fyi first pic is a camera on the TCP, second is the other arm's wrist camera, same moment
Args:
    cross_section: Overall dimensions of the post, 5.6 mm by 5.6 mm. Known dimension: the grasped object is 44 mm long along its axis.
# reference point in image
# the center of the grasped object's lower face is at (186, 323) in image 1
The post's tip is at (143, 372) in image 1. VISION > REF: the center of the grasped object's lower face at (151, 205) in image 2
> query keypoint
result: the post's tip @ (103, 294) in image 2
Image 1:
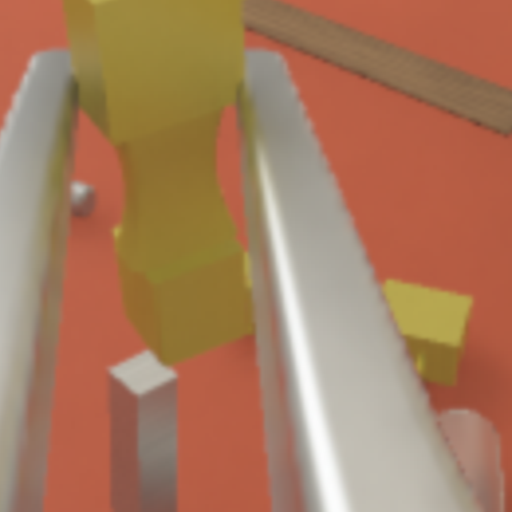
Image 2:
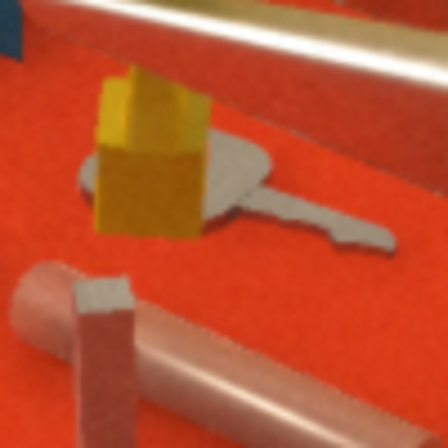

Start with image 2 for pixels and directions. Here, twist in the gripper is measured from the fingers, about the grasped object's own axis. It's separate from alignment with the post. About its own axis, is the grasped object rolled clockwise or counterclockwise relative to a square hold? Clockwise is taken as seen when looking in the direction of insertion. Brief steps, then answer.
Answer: Across its bottom, its midline runs from (98, 201) to (204, 208)
Square in the fingers, that would run from (105, 187) to (197, 222)
So it's rolled about 26° counterclockwise
Answer: Counterclockwise

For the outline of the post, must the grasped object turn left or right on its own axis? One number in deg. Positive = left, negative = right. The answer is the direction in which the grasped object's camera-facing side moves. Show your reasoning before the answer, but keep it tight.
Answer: Across its bottom, its midline runs from (98, 201) to (204, 208)
Matched to the post, that would run from (98, 209) to (203, 200)
So it's rolled about 12° left
Answer: -12

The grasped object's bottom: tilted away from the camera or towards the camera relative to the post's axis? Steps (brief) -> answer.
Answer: Bottom at (151, 205)
10 mm back along its center line: (154, 126)
If it were straight, that would be at (151, 119)
The difference has a component of 6.5 px towards the camera
At about 5.31 px/mm, that's 6.5 / 5.31 = 1.2 mm
Its top leans asin(1.2 / 10) = 7° that way, so its bottom points away from the camera
Answer: Away

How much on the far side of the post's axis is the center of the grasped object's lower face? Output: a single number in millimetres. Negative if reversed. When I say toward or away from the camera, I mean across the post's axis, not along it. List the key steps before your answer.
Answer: Image 2: bottom at (151, 205), post at (103, 294)
Image 1: bottom at (186, 323), post at (143, 372)
Let g be the gap along the axis, d the offset away from image 2's camera, and s the offset to the right in image 2
s ≈ 4.9 mm
In image 2 it looks 8.8 mm out along the axis: 0.81 g + 0.58 d - 0.01 s = 8.8
In image 1 it looks 4.7 mm across the axis (right is positive): 0.87 d + 0.49 s = 4.7
Solving: g = 9.0 mm, d = 2.6 mm
Answer: 2.6
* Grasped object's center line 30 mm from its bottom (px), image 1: (160, 90)
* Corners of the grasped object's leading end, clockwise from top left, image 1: (122, 312), (206, 279), (252, 334), (163, 371)
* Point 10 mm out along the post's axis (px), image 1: (142, 300)
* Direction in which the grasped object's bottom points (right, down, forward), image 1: [0.09, 0.85, 0.52]
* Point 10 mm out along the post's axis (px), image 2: (102, 211)
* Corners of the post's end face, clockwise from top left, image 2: (71, 281), (127, 276), (135, 307), (78, 313)
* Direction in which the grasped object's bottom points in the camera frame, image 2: [-0.11, 0.77, 0.63]
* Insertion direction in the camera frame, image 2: [-0.07, 0.84, 0.54]
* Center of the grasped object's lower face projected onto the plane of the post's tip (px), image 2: (151, 278)
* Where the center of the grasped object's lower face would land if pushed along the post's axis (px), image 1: (185, 389)
